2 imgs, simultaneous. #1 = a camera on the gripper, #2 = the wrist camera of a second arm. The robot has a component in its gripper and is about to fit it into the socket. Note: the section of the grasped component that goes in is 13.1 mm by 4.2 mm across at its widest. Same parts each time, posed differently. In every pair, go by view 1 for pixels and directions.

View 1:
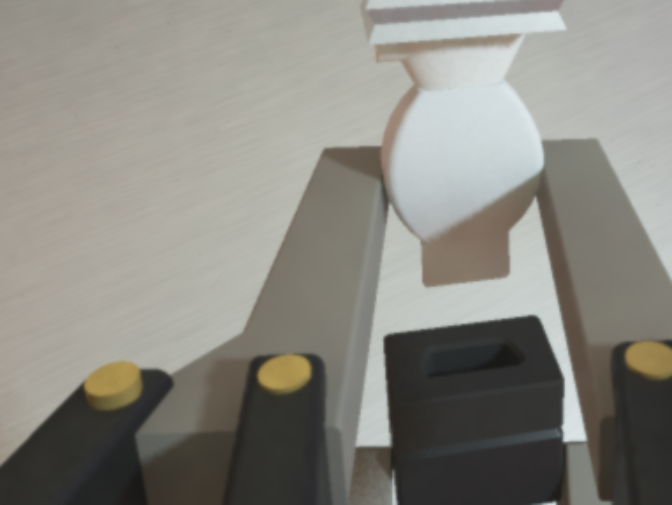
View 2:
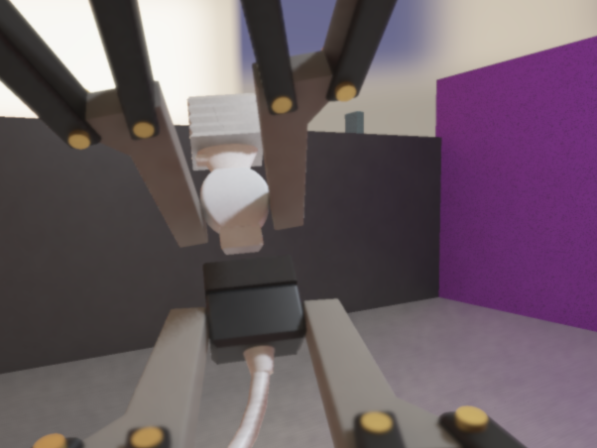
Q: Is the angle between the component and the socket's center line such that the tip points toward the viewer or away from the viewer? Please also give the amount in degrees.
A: 0°

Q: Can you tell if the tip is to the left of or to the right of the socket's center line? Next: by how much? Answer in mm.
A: Left, 0.5 mm
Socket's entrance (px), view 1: (470, 355)
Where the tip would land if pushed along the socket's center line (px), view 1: (466, 333)

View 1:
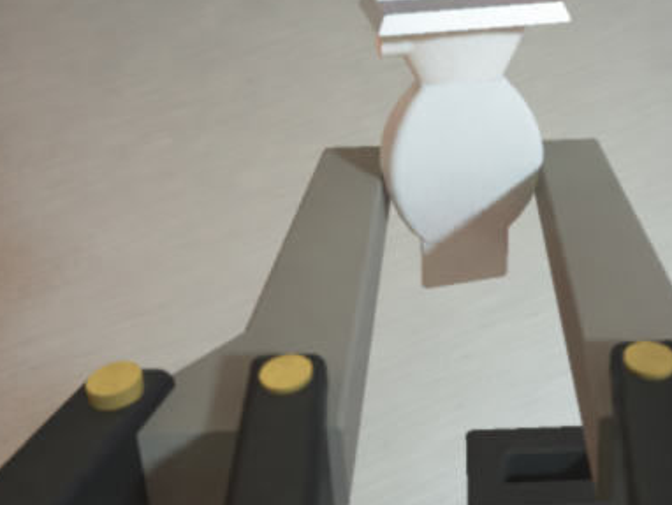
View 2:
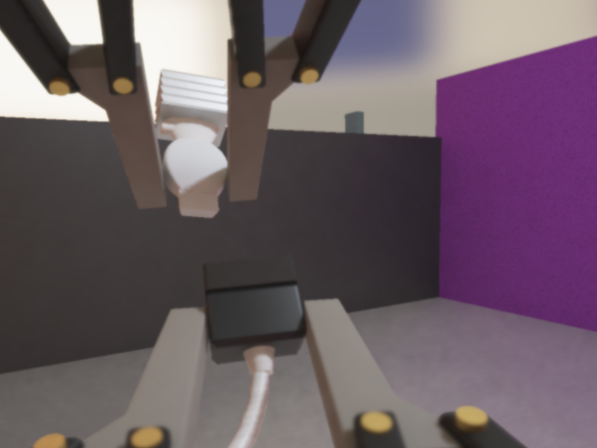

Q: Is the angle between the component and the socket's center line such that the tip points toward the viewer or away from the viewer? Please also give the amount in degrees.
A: Toward, 1°

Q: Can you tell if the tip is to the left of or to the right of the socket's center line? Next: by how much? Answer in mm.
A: Left, 12.5 mm
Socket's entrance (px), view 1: (549, 463)
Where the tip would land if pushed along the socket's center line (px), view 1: (467, 428)

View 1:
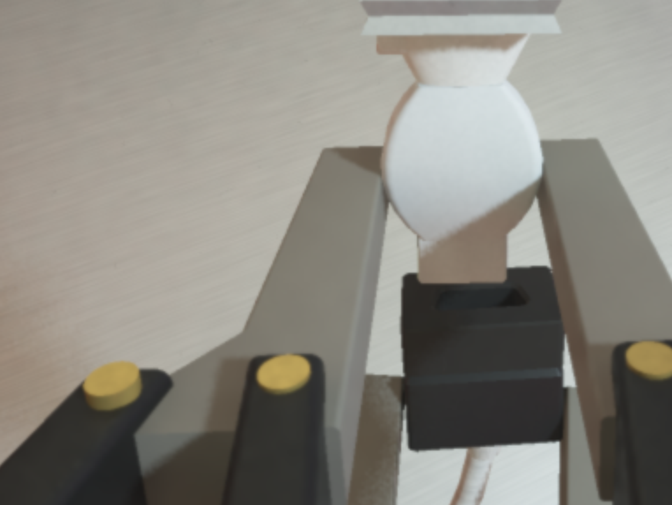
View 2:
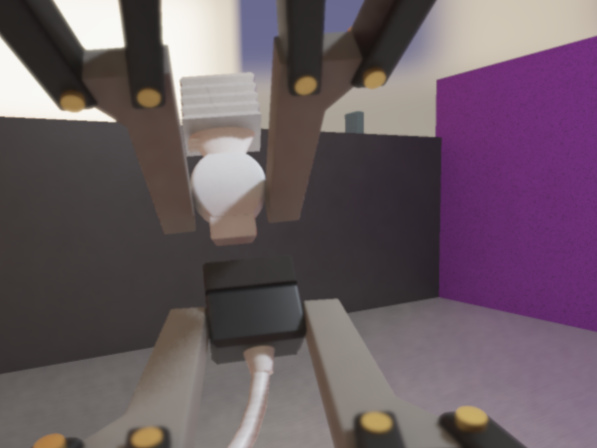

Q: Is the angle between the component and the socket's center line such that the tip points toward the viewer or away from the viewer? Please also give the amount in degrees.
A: Away, 1°

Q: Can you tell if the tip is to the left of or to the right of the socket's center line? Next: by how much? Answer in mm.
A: Left, 2.5 mm
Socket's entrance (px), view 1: (479, 295)
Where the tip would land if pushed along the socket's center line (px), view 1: (463, 317)
